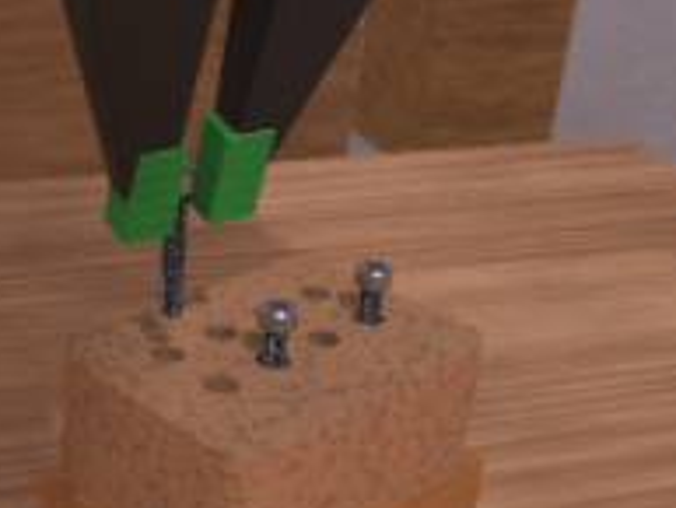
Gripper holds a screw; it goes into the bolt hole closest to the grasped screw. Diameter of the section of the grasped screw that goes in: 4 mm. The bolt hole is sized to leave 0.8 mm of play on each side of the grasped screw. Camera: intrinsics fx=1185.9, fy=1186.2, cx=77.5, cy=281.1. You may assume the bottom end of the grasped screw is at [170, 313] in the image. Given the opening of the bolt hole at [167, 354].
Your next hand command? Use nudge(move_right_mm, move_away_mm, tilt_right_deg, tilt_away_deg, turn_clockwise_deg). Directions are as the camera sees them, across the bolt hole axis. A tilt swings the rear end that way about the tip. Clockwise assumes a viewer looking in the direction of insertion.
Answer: nudge(-0.1, 0.7, 0, 0, 0)

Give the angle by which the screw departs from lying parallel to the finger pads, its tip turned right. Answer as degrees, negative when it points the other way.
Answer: -2
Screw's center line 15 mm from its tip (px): [174, 226]
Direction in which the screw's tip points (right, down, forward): [-0.01, 0.90, 0.44]
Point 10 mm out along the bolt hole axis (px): [170, 299]
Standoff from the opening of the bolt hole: 7.8 mm
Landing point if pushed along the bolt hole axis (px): [168, 356]
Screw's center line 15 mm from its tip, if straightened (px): [174, 226]
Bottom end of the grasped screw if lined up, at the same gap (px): [169, 311]
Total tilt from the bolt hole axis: 0 degrees
